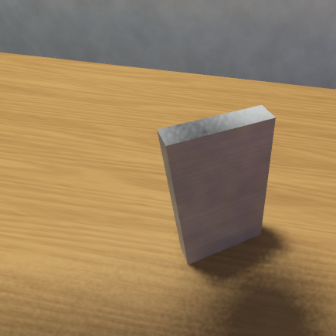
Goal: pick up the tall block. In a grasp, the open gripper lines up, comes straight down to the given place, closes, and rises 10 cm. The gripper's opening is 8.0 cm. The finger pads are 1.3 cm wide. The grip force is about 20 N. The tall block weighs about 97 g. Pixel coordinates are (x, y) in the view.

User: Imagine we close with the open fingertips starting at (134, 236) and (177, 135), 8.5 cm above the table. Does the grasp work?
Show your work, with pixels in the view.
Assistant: Way in: clear.
The fingers overlap it by 2.5 cm from their tips.
They only catch its edge, so the first finger pushes it aside.
Answer: No.
